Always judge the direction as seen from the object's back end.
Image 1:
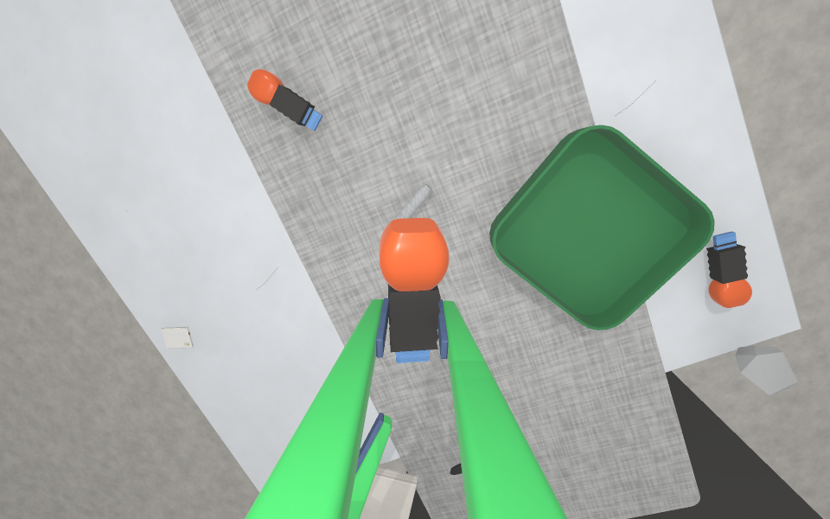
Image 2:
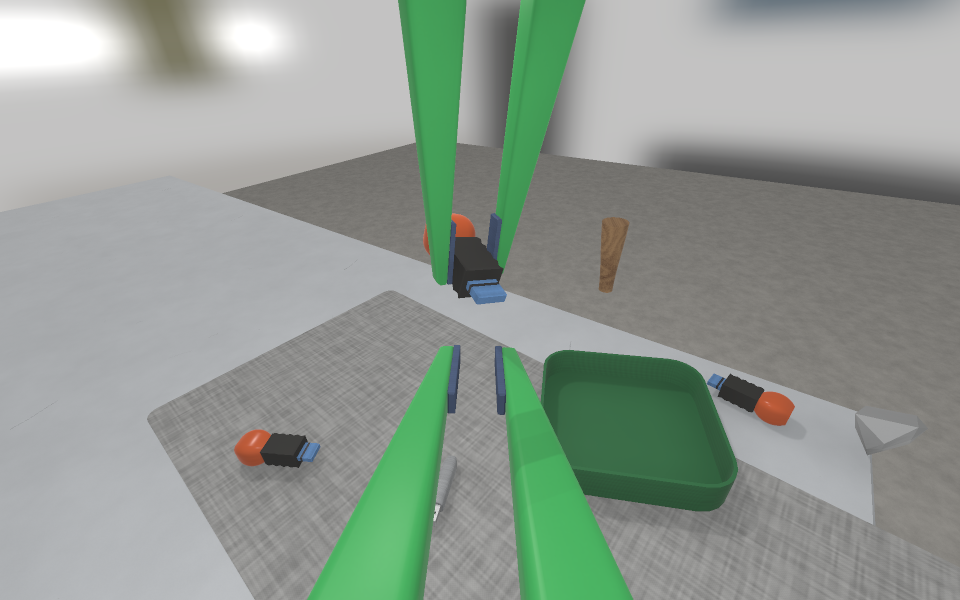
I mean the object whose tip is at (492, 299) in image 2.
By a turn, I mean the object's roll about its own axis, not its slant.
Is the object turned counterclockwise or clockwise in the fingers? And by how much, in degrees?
6° counterclockwise
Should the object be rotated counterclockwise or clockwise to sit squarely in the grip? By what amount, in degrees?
6° clockwise
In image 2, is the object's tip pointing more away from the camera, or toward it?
Toward
